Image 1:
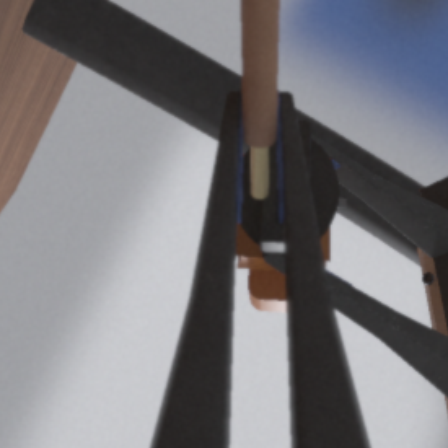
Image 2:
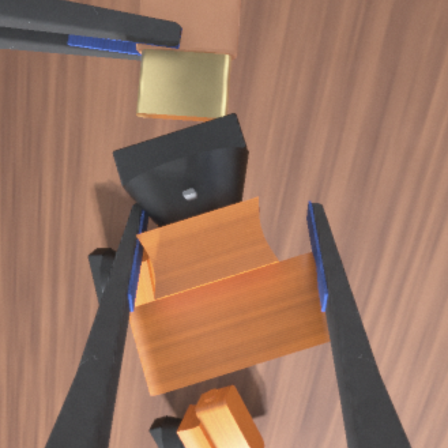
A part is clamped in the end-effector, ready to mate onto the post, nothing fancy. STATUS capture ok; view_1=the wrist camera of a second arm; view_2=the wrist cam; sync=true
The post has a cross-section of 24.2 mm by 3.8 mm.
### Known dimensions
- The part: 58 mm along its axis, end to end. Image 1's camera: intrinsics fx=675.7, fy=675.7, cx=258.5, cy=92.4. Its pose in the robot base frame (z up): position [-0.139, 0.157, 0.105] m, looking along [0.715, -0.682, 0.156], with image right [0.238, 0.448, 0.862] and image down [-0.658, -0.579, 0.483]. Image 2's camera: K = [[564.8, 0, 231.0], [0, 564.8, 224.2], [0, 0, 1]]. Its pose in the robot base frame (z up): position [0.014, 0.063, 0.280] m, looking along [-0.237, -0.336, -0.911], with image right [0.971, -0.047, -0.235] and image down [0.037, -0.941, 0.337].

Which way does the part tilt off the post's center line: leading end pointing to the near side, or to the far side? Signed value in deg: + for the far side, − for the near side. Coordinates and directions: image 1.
-21
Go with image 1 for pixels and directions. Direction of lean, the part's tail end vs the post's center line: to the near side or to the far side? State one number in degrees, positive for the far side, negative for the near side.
21
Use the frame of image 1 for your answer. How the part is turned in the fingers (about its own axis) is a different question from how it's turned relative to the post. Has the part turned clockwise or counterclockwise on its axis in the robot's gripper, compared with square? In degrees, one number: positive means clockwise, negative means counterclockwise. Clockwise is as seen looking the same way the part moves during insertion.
-4
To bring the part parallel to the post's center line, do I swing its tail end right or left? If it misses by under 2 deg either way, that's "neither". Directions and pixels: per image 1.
neither
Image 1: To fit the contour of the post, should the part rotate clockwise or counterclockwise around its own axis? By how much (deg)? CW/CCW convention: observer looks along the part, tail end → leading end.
clockwise, 4 deg
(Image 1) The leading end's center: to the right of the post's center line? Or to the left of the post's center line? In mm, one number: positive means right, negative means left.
6.5
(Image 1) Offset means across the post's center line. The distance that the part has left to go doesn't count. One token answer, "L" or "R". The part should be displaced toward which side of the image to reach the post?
L
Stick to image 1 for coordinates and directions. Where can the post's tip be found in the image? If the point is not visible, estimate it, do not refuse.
(259, 158)
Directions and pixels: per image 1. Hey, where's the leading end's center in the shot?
(286, 178)
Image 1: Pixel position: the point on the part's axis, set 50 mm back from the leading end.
(282, 231)
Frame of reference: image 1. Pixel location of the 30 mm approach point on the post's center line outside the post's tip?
(259, 233)
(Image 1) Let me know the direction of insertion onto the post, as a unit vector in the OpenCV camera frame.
[0.00, -0.74, -0.68]
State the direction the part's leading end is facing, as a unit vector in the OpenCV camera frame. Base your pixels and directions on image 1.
[-0.01, -0.44, -0.90]
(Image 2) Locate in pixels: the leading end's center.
(176, 137)
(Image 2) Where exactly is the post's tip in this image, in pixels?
(181, 117)
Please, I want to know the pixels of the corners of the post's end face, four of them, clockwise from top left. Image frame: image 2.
(135, 112), (225, 118), (225, 123), (138, 117)
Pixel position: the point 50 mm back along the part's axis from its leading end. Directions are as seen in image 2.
(235, 330)
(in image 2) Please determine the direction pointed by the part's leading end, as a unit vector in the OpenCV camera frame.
[-0.30, -0.95, 0.13]
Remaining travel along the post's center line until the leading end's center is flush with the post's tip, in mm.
7.2 mm
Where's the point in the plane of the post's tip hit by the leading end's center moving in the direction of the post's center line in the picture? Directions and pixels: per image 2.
(179, 109)
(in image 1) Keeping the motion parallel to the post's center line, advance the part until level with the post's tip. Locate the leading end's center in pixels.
(287, 158)
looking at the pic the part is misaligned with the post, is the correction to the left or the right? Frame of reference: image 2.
to the right
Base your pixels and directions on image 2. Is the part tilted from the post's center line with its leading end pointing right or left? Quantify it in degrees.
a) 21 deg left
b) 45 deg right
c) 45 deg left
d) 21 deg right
a
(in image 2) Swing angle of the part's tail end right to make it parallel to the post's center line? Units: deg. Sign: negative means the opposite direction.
-21
